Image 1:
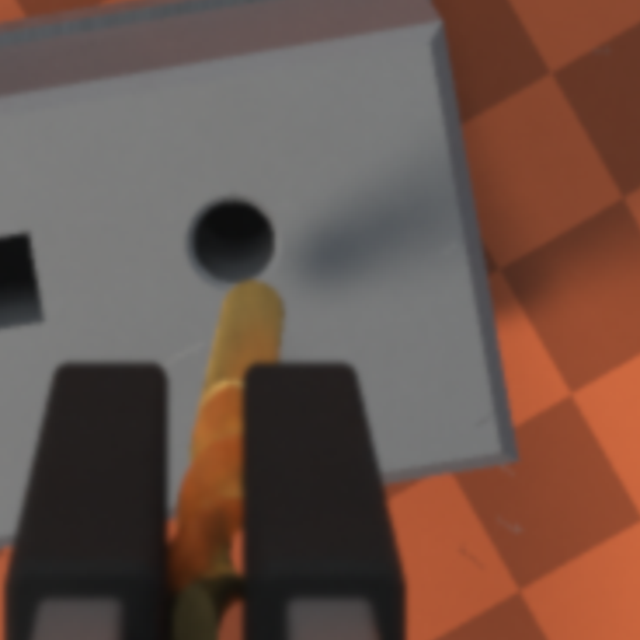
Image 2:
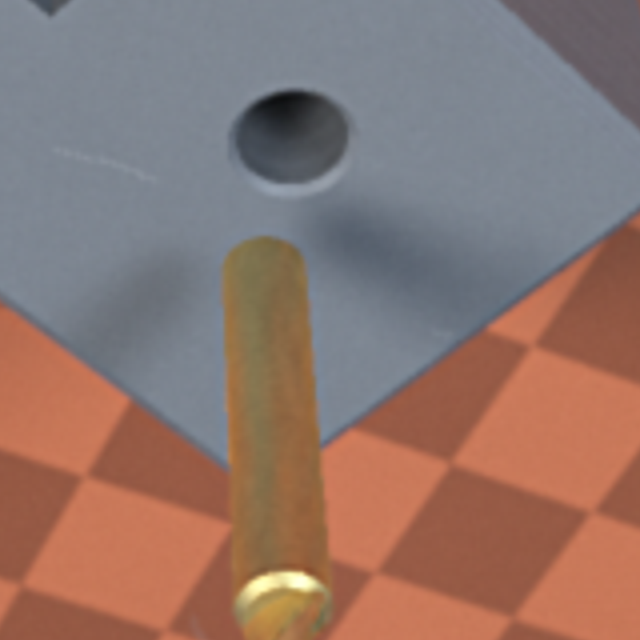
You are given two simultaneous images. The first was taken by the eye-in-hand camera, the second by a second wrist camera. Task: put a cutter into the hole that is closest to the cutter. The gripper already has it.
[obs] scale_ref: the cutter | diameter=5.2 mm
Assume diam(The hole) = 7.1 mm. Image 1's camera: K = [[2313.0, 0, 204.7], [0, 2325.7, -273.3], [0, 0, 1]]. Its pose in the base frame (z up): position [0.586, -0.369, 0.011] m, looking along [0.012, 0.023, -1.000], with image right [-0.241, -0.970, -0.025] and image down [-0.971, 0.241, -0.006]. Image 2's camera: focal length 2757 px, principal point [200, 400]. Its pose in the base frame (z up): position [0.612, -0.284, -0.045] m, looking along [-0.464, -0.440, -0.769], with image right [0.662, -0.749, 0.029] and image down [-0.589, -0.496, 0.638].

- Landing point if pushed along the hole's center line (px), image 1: [253, 287]
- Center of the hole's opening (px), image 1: [234, 243]
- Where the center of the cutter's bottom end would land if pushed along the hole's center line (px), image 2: [257, 190]
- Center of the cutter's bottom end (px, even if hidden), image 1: [253, 310]

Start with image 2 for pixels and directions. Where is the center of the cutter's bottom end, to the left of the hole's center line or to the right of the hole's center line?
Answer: Left

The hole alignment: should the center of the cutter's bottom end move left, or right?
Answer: Right
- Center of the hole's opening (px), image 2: [292, 143]

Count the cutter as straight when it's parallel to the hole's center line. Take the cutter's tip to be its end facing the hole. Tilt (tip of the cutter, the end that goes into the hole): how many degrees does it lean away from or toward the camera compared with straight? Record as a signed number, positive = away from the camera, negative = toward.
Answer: 2°

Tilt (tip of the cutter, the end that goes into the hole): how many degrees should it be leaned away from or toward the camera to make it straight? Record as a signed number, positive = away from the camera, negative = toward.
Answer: -2°
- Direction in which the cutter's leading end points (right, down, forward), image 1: [0.06, 0.02, 1.00]

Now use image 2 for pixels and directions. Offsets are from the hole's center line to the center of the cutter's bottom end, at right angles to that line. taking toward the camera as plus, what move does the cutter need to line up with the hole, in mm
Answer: +3 mm

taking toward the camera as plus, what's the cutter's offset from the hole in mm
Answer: -3 mm
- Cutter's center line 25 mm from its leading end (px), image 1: [238, 393]
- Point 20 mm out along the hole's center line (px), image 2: [311, 341]
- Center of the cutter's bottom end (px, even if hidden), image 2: [263, 266]
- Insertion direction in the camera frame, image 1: [0.02, 0.01, 1.00]
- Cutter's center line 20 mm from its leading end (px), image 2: [275, 472]
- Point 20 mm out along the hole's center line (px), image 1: [230, 299]

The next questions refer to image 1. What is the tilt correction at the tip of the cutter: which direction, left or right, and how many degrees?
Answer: Left, 2°

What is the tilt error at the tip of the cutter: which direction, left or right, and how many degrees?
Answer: Right, 2°
